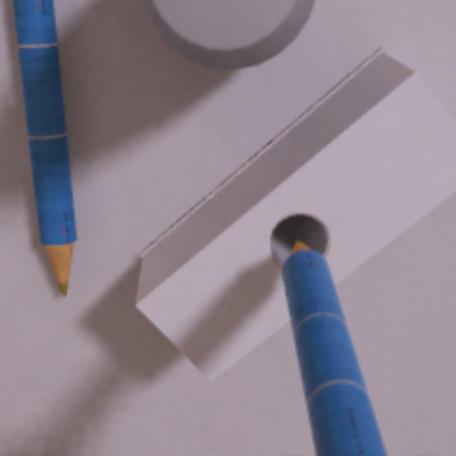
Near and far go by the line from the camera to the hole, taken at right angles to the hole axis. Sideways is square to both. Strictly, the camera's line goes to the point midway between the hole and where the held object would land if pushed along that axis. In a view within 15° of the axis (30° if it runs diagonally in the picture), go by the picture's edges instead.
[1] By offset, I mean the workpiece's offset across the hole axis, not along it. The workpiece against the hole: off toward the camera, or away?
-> toward the camera

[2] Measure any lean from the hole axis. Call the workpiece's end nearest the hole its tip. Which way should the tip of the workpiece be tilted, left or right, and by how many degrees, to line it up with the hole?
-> Left, 2 degrees

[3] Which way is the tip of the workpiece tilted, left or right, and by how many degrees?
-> Right, 2 degrees

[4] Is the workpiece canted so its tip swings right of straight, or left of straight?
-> Right

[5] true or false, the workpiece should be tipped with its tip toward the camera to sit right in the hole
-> false

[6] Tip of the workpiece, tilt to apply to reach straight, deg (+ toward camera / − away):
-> -3°

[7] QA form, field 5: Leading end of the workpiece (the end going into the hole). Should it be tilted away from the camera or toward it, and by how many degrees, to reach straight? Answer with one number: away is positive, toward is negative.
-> 3°
